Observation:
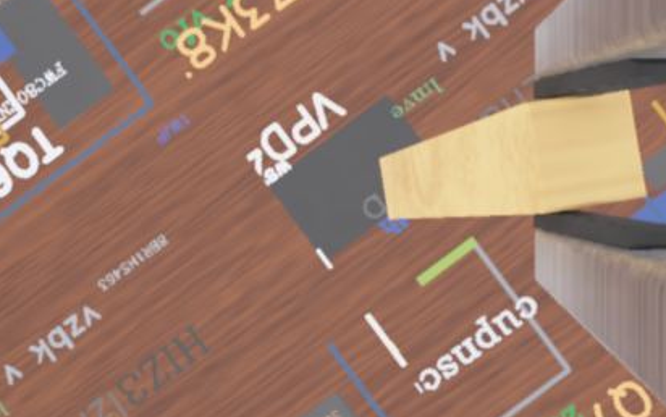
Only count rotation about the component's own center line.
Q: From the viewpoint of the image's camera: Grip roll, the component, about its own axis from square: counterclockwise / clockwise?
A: Counterclockwise
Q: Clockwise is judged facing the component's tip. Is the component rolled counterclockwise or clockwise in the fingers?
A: Clockwise
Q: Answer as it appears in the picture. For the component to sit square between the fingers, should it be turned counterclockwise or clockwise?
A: Clockwise
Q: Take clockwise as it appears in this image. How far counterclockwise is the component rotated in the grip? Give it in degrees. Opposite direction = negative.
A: 8
